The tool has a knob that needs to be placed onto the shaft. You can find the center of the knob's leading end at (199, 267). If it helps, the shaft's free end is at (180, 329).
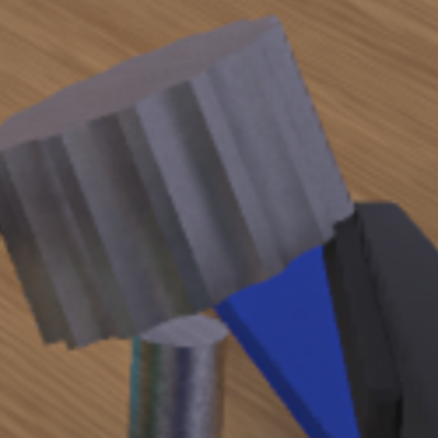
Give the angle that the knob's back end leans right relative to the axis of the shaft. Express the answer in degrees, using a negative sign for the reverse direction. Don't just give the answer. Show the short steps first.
Leading end at (199, 267)
10 mm back along its center line: (150, 144)
If it were straight, that would be at (206, 136)
The difference has a component of 54.8 px left
At about 13.06 px/mm, that's 54.8 / 13.06 = 4.2 mm
Its back end leans asin(4.2 / 10) = 25° that way, so its leading end points right
Answer: -25

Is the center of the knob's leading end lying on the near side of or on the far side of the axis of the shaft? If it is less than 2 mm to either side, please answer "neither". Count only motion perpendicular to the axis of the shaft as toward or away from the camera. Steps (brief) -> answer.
Leading end at (199, 267), shaft at (180, 329)
Gap along the axis ≈ 6.3 mm
Pushed straight on, it lands at (195, 350)
Its miss has a component of 20.3 px to the near side
Scale that way ≈ 4.56 px/mm
Offset = 20.3 / 4.56 = 4.5 mm
Answer: Near side

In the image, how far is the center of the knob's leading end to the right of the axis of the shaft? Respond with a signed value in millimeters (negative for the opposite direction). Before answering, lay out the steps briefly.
Leading end at (199, 267), shaft at (180, 329)
Gap along the axis ≈ 6.3 mm
Pushed straight on, it lands at (195, 350)
Its miss has a component of 15.5 px right
Scale that way ≈ 12.89 px/mm
Offset = 15.5 / 12.89 = 1.2 mm
Answer: 1.2

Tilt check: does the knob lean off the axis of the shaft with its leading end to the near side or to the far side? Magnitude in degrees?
4° to the near side

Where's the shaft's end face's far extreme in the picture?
(181, 312)

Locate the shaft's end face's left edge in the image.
(132, 327)
